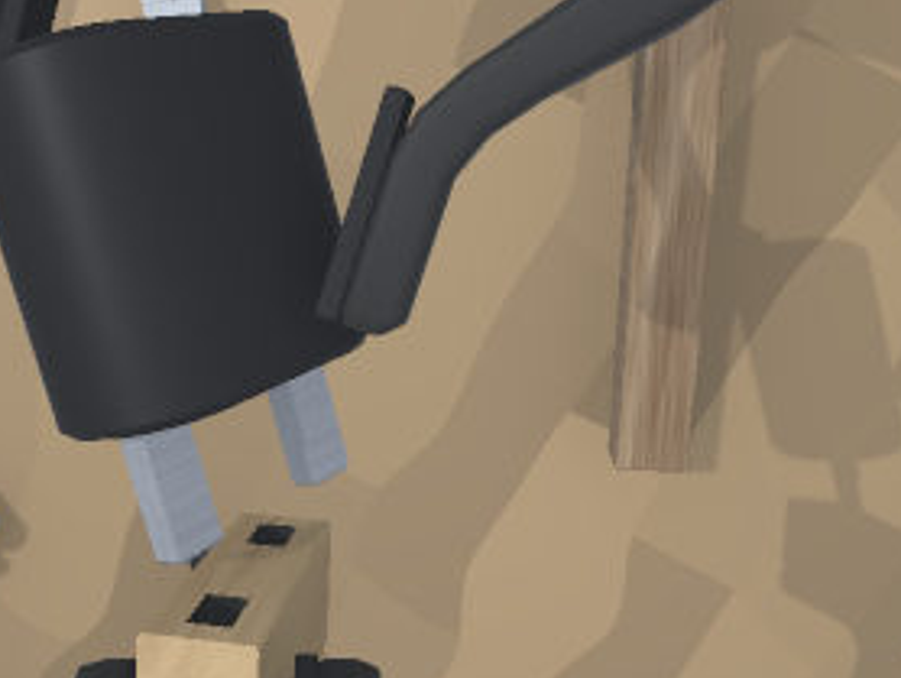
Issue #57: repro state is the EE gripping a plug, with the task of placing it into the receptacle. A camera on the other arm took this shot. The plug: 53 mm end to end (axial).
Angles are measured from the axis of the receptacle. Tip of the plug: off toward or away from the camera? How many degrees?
Toward, 3°

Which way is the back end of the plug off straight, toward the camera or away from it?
Away from the camera, by 3°.

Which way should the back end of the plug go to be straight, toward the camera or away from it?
Toward the camera, by 3°.

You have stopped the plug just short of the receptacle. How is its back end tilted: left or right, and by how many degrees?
Left, 17°

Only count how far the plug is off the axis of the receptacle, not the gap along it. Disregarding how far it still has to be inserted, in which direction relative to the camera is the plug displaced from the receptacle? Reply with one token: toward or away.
away

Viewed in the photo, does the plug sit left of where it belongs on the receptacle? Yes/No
No

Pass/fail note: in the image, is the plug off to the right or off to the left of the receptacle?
Off to the right

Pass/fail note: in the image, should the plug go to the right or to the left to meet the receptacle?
To the left
